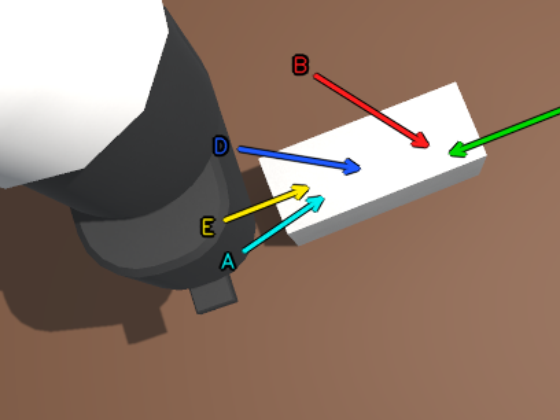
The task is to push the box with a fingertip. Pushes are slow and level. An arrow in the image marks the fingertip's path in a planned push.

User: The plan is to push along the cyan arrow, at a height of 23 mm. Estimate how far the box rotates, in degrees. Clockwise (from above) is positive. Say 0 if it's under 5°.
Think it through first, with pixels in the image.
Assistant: The push goes from (244, 251) to (320, 198).
In the image, it goes mostly right.
The center of mass is at (374, 167). Projected to the push's height, it's at (373, 163).
The push's line passes through the center of mass.
Pushing right, through the center of mass, slides it with almost no turn.
Answer: 0
